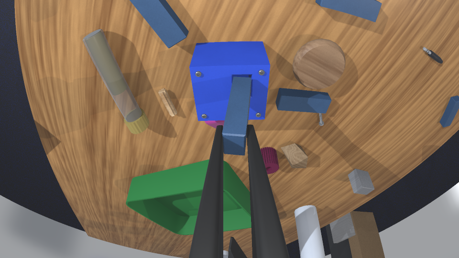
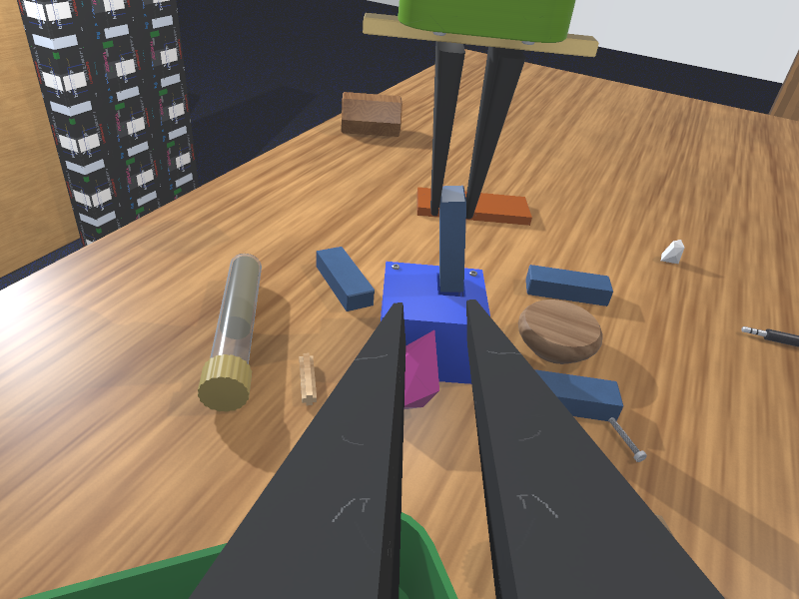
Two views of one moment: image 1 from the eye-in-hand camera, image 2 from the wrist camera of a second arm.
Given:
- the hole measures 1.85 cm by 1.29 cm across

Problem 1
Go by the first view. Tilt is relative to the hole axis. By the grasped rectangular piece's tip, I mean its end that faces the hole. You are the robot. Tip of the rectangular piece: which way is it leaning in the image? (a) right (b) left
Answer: a
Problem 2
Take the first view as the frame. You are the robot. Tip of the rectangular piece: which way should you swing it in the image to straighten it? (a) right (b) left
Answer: b
